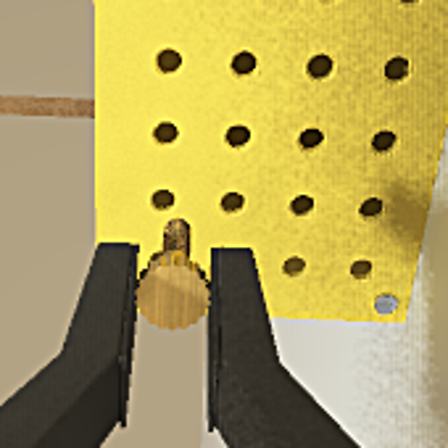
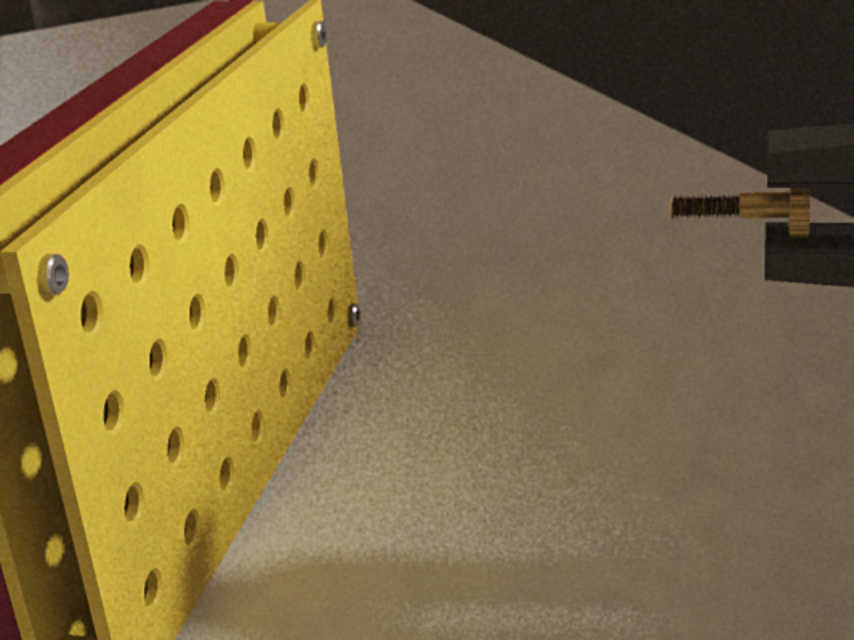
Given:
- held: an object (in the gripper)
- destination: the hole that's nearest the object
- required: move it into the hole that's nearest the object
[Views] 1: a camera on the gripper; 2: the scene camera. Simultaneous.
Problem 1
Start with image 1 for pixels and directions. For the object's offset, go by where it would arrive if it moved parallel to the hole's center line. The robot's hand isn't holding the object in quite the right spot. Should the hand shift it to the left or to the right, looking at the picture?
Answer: It should shift it to the left.
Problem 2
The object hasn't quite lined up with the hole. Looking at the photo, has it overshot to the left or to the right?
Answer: It has overshot to the right.
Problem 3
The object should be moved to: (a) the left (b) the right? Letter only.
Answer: a
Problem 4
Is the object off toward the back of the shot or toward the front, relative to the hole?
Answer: Toward the front
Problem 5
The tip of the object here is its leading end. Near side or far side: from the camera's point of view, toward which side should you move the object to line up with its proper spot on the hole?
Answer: Far side
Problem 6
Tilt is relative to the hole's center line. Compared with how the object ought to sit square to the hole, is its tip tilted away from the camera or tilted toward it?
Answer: Away from the camera
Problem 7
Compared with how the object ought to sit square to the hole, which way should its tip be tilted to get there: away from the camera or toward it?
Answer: Toward it
